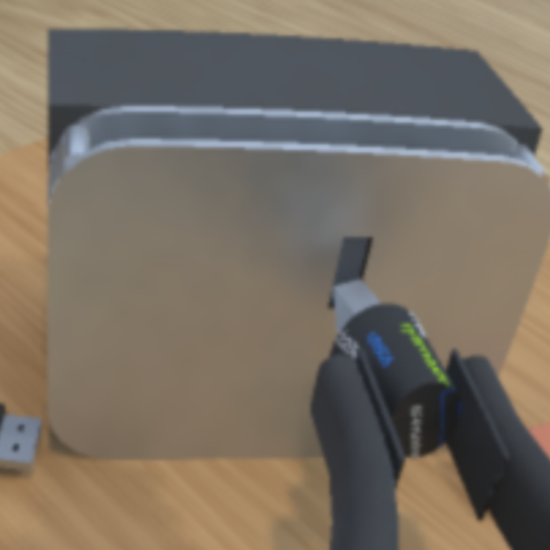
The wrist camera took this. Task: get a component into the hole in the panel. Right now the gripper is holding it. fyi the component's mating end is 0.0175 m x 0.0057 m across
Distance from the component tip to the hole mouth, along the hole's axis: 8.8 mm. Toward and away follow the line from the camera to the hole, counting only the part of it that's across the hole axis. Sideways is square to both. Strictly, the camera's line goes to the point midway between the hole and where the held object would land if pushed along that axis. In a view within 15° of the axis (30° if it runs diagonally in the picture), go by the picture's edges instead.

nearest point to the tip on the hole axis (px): [360, 301]
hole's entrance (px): [349, 273]
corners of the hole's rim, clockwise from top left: [343, 236], [373, 237], [355, 309], [327, 308]
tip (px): [348, 318]
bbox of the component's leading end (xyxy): [333, 279, 362, 356]

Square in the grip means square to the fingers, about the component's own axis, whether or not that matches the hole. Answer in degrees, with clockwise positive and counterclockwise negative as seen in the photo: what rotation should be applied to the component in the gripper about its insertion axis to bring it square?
+13.5°

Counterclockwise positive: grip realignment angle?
-13.5°

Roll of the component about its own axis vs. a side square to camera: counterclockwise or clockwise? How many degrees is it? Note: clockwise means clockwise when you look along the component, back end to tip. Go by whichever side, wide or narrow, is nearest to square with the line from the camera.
clockwise, 27.5°

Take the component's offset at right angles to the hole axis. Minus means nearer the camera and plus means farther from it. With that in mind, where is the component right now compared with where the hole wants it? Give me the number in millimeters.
+3 mm

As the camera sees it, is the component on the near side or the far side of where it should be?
the far side
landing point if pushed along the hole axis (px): [338, 291]
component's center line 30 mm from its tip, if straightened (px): [386, 427]

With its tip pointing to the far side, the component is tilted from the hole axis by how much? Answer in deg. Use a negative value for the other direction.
3.7

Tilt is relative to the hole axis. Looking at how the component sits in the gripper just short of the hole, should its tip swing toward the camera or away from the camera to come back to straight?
Its tip should swing 3.7° toward the camera.
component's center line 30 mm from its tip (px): [414, 406]

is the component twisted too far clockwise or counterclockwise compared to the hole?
counterclockwise

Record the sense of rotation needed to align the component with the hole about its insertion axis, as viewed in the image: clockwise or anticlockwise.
clockwise
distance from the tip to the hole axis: 5 mm
